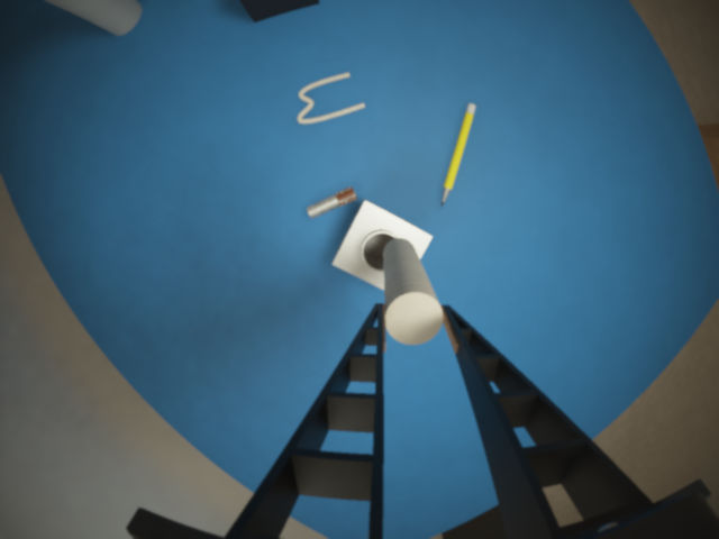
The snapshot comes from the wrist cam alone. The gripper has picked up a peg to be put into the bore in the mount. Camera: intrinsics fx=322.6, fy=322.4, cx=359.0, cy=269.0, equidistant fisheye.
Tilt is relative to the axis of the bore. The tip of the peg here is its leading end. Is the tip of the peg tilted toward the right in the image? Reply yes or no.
yes

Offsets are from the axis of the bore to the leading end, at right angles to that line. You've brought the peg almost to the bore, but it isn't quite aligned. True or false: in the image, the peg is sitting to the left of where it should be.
False

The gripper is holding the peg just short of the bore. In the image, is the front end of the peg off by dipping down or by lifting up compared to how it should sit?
up

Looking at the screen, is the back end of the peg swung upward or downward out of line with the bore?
downward

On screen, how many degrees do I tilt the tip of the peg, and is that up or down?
3.2°, down
